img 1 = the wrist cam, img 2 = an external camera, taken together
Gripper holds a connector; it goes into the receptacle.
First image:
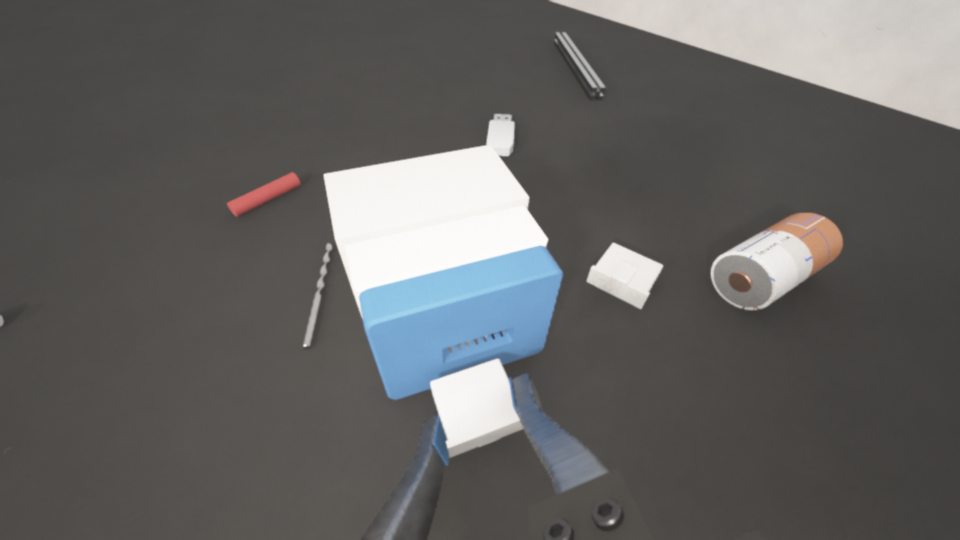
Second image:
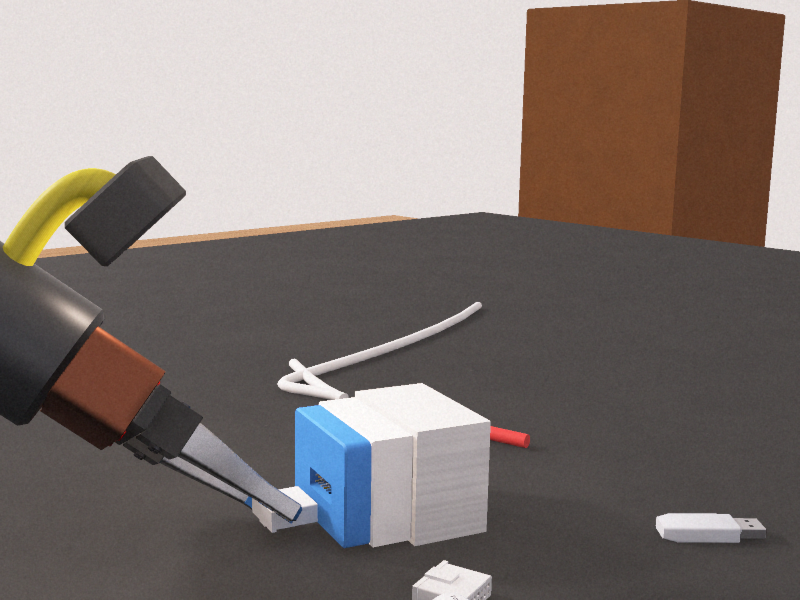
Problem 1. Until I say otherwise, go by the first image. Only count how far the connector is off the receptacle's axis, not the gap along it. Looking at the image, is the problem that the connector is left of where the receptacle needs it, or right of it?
It's left of it.
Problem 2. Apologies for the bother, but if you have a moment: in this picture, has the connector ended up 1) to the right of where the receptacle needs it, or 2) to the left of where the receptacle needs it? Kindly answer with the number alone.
2
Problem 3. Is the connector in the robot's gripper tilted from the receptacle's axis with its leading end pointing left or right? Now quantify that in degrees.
0°
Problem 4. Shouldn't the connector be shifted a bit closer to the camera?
Yes
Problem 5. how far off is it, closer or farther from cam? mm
farther, 8.7 mm
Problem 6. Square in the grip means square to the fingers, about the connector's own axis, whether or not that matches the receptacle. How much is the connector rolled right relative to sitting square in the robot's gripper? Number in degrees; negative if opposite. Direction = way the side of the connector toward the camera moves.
+22
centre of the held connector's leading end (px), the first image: (465, 375)
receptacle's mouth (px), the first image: (478, 345)
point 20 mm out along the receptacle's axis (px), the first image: (502, 400)
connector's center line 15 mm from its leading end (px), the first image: (481, 416)
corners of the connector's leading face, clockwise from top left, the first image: (429, 381), (499, 357), (498, 369), (432, 392)
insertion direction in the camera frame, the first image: [-0.35, -0.69, 0.63]
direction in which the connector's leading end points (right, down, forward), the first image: [-0.35, -0.70, 0.62]
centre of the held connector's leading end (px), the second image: (307, 503)
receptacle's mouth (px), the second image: (320, 485)
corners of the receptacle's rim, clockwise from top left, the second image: (310, 466), (331, 485), (331, 505), (310, 485)
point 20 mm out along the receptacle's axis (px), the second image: (277, 492)
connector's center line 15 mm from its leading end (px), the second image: (275, 509)
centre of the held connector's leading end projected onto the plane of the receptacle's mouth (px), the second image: (315, 502)
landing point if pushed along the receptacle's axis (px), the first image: (462, 366)
